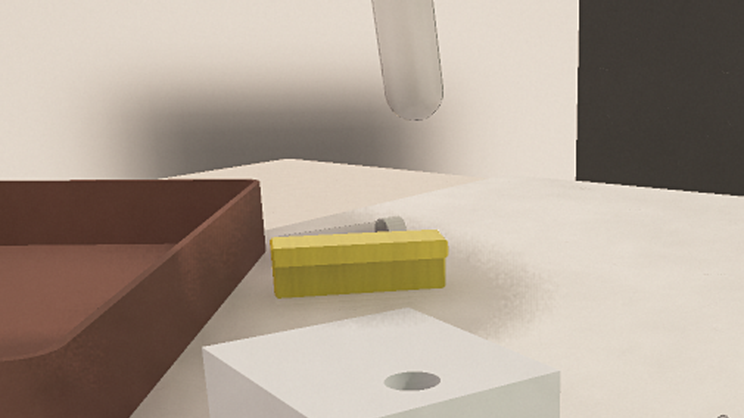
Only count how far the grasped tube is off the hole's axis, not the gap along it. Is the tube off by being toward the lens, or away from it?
Toward the lens, 1.8 mm.
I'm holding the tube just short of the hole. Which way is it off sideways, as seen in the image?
Right.
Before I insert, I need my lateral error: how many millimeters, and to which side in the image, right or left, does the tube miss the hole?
2.4 mm, right
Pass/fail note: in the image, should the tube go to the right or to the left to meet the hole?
To the left
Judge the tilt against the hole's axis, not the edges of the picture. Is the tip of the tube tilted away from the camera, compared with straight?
Yes
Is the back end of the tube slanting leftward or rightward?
It slants leftward.
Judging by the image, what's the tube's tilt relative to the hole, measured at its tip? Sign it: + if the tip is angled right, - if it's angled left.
6°
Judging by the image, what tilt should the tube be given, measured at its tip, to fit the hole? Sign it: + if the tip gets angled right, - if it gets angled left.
-6°
